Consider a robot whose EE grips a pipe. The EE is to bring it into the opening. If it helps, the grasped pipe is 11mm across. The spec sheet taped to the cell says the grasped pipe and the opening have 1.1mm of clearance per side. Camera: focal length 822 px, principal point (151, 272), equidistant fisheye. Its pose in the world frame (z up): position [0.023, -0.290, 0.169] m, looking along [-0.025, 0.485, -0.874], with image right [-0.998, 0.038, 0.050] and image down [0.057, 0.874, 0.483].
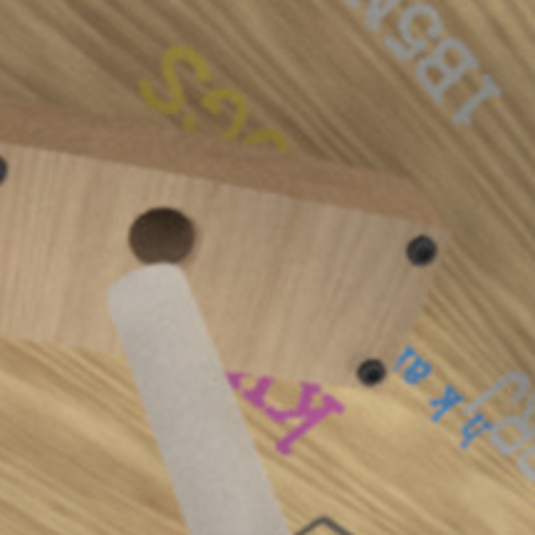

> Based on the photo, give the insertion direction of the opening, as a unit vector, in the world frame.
[0.00, 0.00, -1.00]
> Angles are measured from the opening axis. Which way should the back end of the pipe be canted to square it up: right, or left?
It should be canted left.
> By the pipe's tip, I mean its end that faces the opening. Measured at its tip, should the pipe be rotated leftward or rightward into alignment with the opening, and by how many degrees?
Rightward, 13°
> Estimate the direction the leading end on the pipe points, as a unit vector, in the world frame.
[0.26, -0.48, -0.84]
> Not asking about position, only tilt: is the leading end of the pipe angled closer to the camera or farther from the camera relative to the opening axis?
Closer
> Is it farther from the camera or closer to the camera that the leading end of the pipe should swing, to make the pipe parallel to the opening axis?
Farther
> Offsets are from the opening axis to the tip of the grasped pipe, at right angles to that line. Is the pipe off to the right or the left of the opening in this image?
The left
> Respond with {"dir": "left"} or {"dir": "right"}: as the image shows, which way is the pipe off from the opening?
{"dir": "left"}
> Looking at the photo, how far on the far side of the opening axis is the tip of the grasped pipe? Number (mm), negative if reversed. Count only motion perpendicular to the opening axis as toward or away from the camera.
-17.0
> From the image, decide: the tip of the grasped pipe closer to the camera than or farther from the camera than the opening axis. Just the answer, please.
Closer
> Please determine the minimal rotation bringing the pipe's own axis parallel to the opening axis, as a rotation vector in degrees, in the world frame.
[29, 16, 0]
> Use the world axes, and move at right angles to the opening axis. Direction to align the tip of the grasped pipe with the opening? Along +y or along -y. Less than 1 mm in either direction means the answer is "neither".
+y
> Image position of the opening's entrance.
(162, 240)
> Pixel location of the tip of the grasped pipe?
(145, 288)
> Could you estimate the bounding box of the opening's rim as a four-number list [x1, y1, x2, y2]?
[128, 209, 195, 270]
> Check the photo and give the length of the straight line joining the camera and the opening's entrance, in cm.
15.9 cm
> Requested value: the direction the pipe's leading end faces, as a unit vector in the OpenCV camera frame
[-0.32, -0.81, 0.49]
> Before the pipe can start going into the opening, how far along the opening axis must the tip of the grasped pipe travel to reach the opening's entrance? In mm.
46.9 mm
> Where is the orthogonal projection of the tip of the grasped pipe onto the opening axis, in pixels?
(182, 386)
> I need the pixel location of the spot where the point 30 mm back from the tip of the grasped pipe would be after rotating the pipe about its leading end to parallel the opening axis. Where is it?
(158, 433)
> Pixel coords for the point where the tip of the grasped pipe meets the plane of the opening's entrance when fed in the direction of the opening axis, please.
(134, 161)
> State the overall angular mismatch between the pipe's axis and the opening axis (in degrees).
33°
